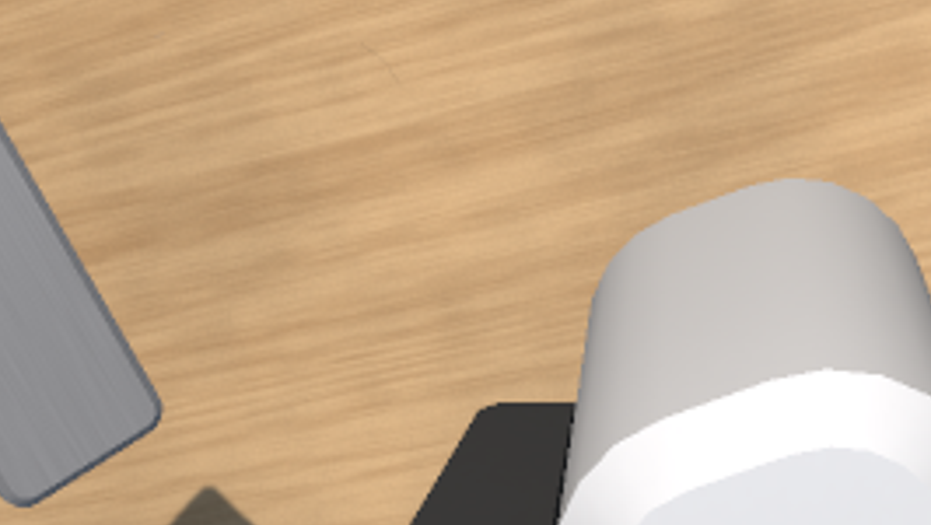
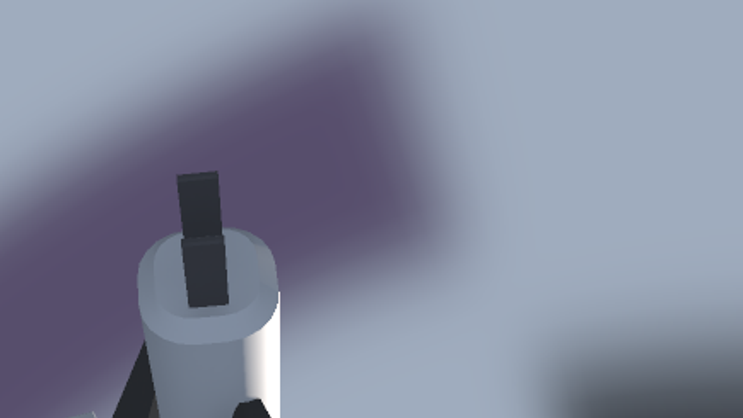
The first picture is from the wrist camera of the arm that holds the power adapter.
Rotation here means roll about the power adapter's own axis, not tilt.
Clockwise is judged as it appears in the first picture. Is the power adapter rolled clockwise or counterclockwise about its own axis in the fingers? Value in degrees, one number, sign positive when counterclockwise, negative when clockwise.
20
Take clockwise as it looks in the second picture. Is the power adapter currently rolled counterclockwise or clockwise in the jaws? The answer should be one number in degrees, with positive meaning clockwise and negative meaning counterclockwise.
20
